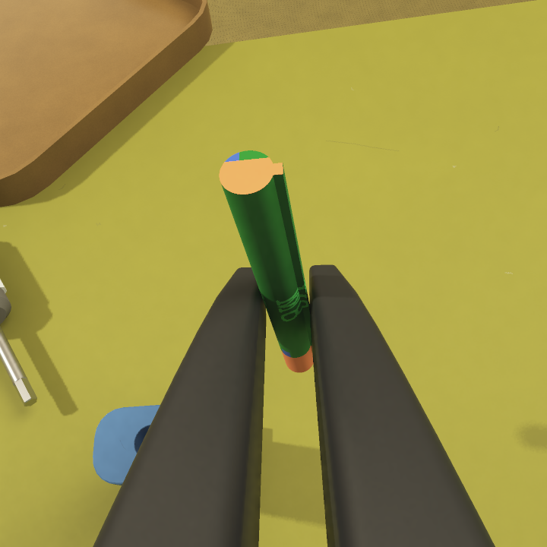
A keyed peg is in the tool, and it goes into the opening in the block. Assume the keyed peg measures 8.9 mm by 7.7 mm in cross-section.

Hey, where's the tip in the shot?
(299, 358)
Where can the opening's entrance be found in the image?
(150, 442)
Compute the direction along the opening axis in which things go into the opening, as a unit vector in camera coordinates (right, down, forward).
[0.08, 0.42, 0.90]
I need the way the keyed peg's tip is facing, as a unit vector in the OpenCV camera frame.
[0.14, 0.48, 0.87]
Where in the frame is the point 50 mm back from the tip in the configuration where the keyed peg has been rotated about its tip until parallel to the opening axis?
(289, 279)
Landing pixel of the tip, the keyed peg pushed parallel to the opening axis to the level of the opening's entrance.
(300, 365)
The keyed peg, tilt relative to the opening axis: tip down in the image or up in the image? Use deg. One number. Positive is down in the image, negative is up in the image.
4
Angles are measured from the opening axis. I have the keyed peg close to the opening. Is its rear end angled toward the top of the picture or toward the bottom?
Top
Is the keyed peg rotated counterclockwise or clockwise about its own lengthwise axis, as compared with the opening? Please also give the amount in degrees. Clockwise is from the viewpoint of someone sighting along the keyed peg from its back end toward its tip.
clockwise, 2°
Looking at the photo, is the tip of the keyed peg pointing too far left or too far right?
It's pointing too far right.
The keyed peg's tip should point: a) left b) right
a
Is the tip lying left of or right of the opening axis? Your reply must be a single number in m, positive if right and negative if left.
0.0398
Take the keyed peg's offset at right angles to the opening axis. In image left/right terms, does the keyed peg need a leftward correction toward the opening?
Yes
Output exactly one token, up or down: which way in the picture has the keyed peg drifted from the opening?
up
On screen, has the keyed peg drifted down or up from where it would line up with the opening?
Up
